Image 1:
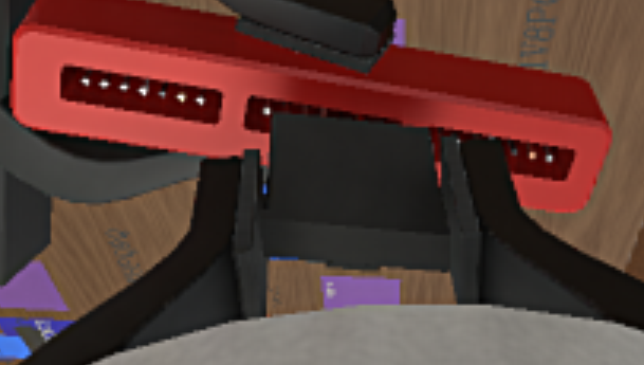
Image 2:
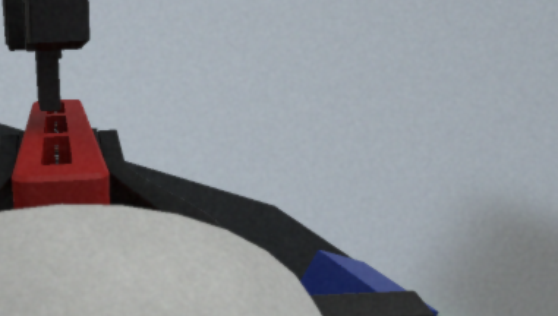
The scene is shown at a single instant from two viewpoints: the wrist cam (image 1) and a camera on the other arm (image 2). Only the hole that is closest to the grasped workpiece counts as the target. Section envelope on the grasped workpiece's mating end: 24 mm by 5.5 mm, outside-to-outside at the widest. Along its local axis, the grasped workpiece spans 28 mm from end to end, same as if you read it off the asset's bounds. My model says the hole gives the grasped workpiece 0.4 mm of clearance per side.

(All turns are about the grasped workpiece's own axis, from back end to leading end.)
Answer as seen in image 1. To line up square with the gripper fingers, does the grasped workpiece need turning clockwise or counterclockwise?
Counterclockwise
